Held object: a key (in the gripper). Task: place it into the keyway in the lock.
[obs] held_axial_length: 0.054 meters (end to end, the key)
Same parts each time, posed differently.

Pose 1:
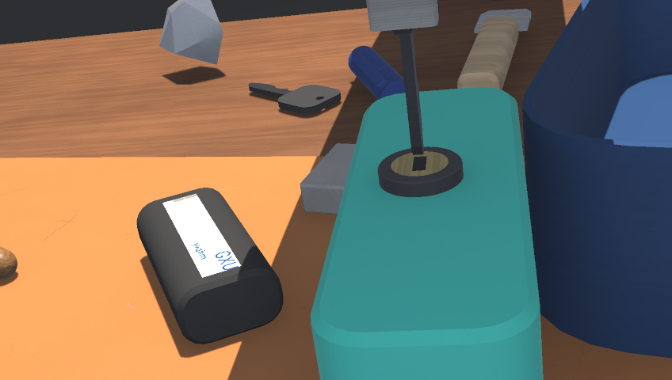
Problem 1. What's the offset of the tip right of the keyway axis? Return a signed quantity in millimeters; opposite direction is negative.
0.0
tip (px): (418, 152)
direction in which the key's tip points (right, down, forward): [0.13, 0.89, 0.43]

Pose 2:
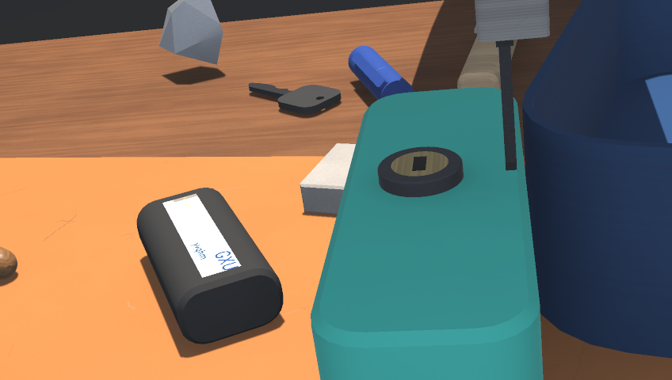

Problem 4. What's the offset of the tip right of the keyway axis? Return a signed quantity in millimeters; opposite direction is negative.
19.8
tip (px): (511, 168)
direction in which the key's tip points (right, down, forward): [0.13, 0.89, 0.43]

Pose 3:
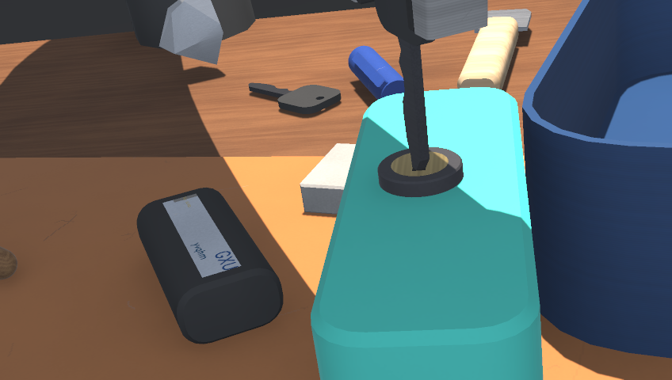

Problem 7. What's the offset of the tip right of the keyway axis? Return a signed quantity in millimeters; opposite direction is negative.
-0.2
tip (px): (418, 167)
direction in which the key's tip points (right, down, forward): [0.11, 0.90, 0.43]

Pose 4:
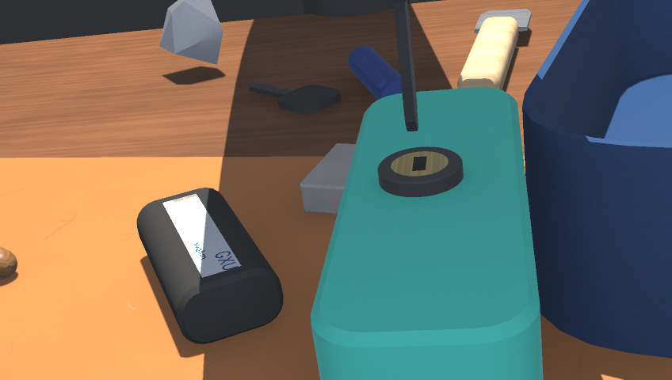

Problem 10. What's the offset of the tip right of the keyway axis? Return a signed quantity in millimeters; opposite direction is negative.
-0.7
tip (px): (412, 129)
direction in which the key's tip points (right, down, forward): [0.12, 0.92, 0.37]

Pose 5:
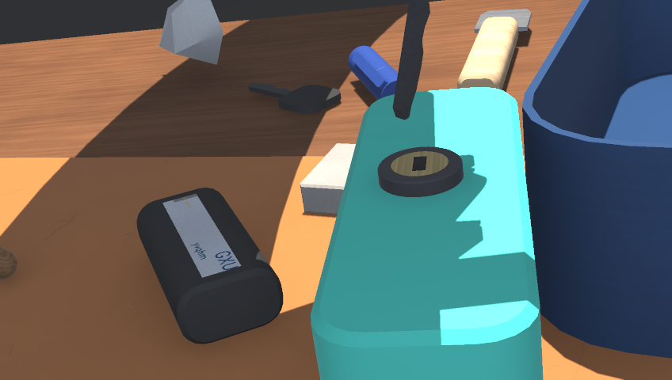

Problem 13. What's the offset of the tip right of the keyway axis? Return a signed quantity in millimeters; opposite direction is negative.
-2.7
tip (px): (402, 117)
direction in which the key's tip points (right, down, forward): [-0.12, 0.88, 0.47]

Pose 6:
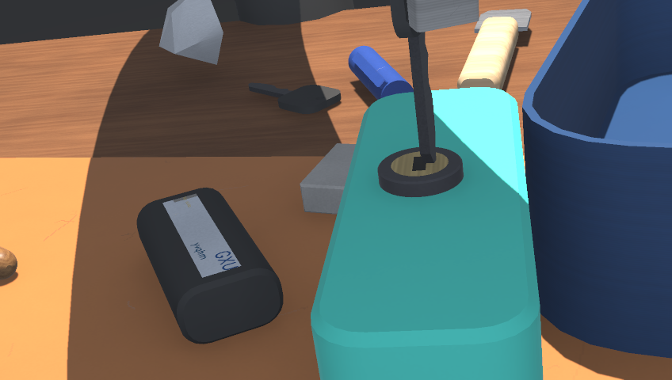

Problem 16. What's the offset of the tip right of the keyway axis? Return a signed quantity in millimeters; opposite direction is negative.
2.4
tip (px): (430, 161)
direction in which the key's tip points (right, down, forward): [0.13, 0.93, 0.35]

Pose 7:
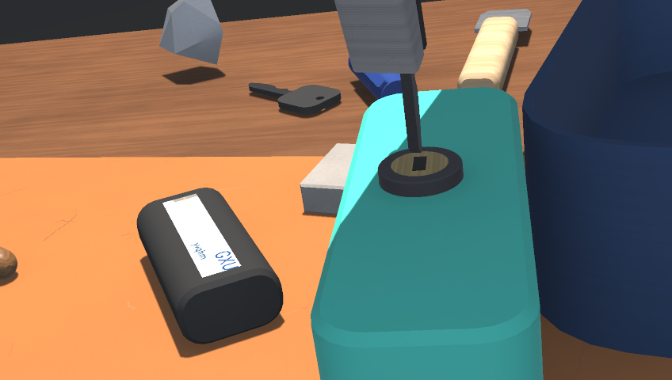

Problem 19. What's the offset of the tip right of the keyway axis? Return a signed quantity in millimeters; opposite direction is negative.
-0.4
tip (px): (416, 149)
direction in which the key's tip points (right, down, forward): [0.13, 0.78, 0.61]

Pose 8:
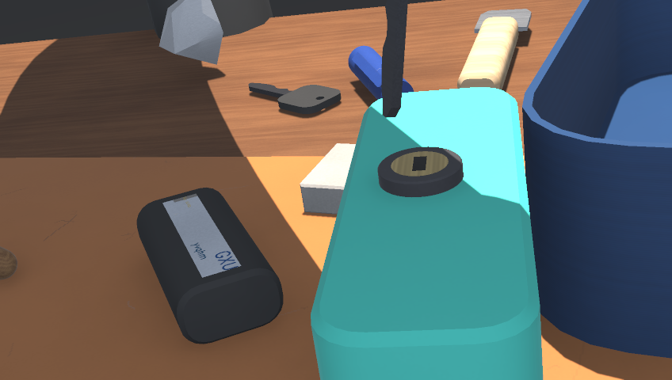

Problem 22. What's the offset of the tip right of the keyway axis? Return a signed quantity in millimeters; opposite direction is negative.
-5.6
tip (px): (389, 115)
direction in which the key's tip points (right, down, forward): [-0.04, 0.92, 0.38]
